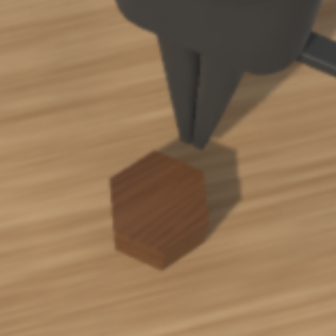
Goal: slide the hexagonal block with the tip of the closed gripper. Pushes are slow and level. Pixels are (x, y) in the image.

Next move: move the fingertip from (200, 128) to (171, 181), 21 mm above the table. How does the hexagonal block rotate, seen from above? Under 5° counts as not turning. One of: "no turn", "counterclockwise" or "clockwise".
no turn
